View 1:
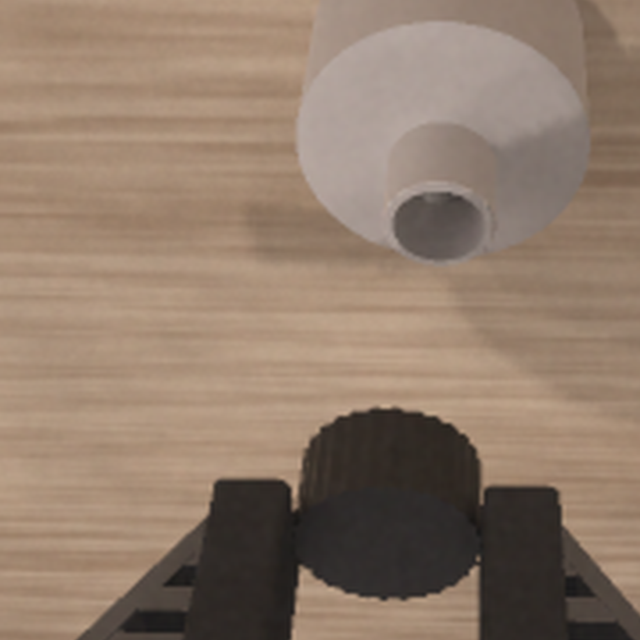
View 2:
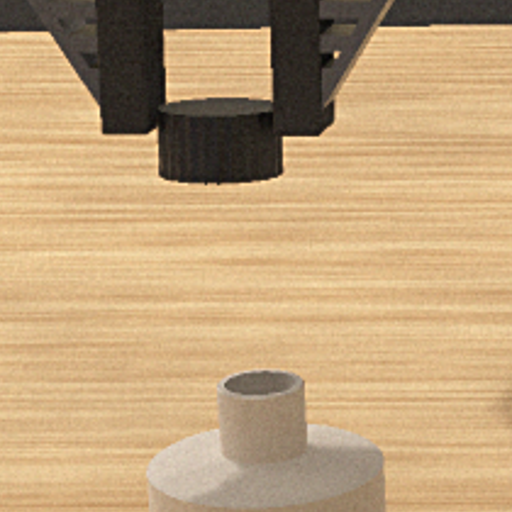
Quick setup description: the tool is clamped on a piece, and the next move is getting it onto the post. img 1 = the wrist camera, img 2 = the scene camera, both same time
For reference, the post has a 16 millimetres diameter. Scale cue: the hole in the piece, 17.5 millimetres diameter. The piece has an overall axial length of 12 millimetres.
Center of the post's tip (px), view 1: (438, 227)
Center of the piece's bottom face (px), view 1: (392, 469)
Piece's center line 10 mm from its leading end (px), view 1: (387, 534)
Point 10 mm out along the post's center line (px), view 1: (436, 278)
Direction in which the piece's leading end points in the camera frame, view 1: [0.02, -0.76, 0.65]
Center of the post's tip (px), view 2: (260, 383)
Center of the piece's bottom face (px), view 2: (221, 174)
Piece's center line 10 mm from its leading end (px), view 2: (219, 117)
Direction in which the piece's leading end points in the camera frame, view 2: [0.01, 0.96, 0.28]
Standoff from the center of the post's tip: 0.040 m
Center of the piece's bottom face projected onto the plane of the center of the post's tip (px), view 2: (235, 387)
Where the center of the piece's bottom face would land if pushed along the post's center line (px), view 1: (409, 238)
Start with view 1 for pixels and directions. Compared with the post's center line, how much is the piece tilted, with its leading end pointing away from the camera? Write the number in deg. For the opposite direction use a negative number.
6
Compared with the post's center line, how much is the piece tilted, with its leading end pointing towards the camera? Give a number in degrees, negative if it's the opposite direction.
-6
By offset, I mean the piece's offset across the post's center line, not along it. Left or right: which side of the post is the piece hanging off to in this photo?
left
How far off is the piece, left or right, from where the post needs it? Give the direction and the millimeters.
4 mm left
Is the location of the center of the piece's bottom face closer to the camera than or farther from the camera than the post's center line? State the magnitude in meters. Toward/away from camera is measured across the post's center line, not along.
0.003 m farther
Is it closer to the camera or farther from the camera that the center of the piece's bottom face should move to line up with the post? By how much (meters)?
0.003 m closer
